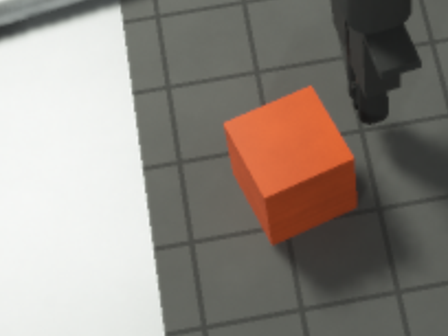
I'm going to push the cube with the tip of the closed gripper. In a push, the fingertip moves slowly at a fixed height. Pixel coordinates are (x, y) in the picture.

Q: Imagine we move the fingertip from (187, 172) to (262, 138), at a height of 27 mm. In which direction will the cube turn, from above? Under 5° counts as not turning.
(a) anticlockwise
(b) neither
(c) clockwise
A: c
